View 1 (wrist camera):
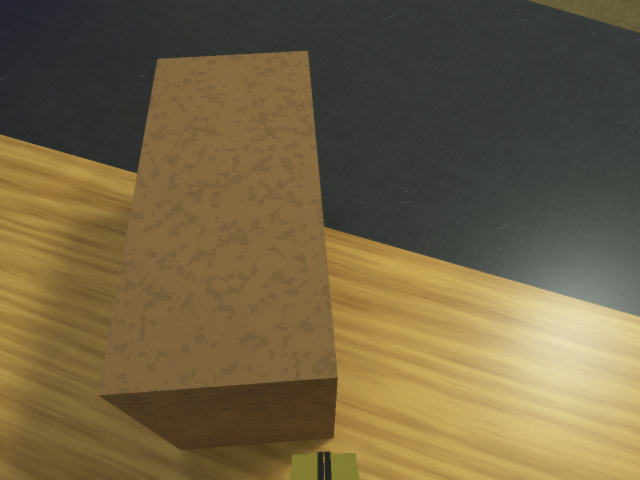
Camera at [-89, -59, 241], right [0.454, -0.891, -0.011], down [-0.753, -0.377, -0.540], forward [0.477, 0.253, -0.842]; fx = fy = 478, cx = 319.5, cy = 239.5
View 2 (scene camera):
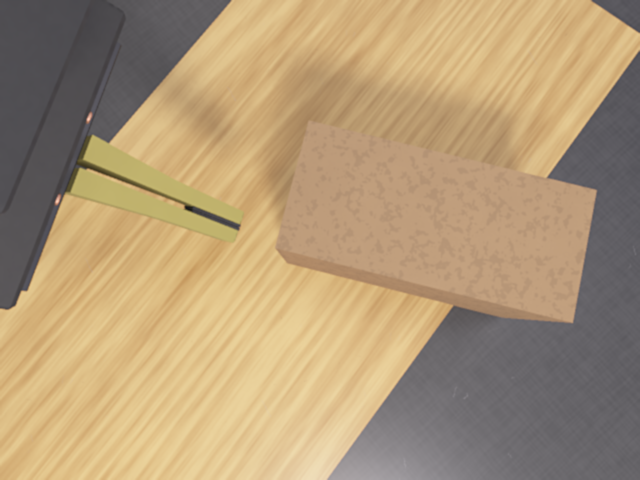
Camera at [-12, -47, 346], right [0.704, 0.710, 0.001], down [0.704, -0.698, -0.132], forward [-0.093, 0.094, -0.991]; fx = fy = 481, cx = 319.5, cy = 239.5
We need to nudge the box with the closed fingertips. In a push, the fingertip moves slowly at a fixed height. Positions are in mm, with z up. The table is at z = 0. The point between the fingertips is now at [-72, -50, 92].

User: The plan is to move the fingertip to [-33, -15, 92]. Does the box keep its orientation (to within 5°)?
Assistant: Yes

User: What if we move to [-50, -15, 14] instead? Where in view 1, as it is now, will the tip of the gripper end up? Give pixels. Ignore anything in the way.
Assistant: [278, 404]

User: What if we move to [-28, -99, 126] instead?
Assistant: [588, 368]

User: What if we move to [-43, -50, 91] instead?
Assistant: [366, 375]

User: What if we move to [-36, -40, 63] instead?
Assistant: [342, 370]

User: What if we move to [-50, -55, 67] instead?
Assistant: [366, 421]
